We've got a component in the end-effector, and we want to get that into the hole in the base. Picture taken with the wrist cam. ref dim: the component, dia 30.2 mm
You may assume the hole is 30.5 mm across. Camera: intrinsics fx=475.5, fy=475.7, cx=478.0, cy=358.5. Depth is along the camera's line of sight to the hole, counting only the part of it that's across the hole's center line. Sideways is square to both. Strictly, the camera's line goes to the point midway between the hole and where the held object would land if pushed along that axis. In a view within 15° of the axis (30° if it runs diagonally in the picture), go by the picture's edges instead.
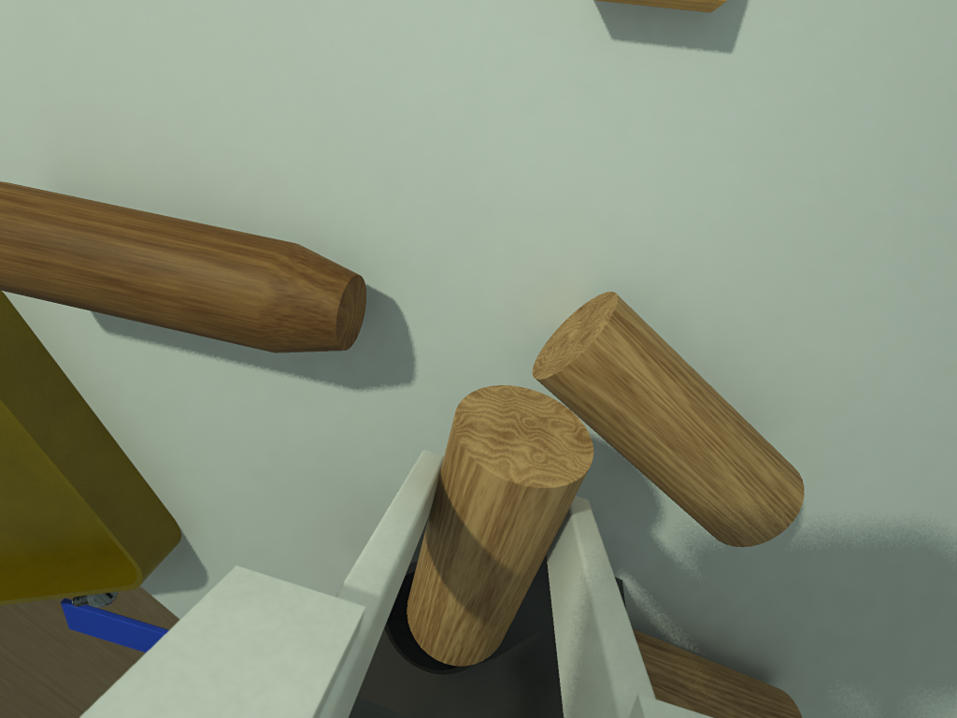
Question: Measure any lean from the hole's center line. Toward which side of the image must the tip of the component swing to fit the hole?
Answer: Left
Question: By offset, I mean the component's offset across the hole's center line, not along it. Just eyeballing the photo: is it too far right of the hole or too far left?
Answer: It's too far right.
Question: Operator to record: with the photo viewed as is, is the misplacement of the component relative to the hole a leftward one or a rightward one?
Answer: Rightward
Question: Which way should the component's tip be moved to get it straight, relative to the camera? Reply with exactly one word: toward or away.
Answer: toward
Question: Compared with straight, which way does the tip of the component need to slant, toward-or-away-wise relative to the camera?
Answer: Toward the camera
